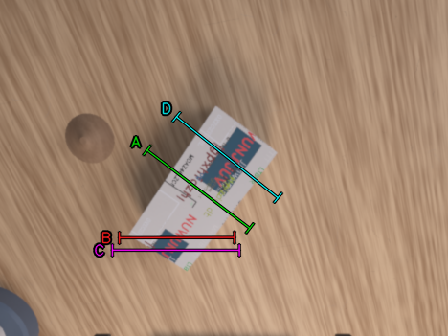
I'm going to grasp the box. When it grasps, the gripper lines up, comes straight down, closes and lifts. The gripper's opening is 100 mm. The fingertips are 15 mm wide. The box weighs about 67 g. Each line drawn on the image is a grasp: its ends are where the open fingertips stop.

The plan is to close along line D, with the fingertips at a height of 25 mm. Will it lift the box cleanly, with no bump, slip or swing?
Yes.
